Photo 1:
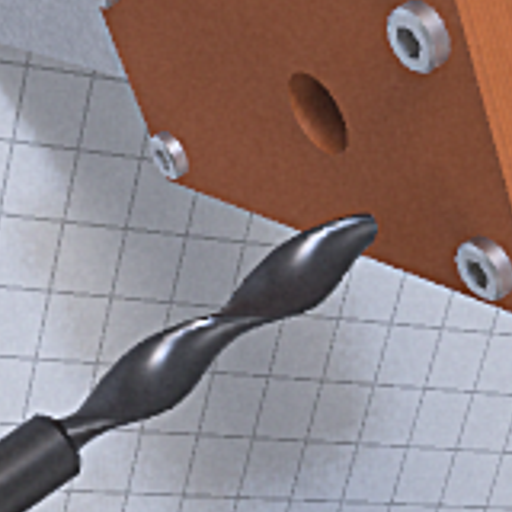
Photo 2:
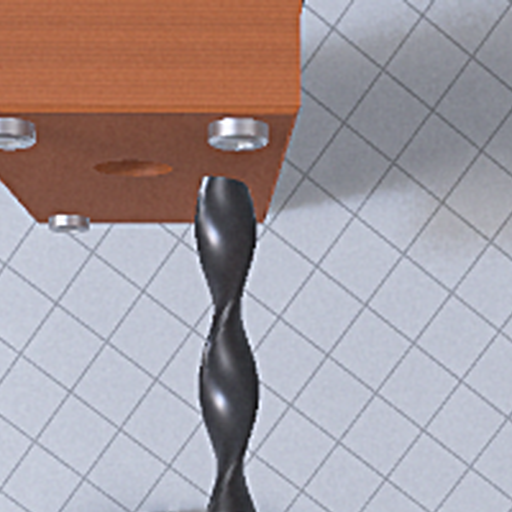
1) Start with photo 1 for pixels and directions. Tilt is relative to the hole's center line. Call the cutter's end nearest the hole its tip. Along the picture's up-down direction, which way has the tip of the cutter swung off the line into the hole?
Upward

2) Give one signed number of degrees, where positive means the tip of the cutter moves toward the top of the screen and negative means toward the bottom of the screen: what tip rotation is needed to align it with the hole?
-2

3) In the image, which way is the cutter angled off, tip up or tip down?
Tip up

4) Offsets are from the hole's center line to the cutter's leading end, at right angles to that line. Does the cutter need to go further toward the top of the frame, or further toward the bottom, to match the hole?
Further toward the top

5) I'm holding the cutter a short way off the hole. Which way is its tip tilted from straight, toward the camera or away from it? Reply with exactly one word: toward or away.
away
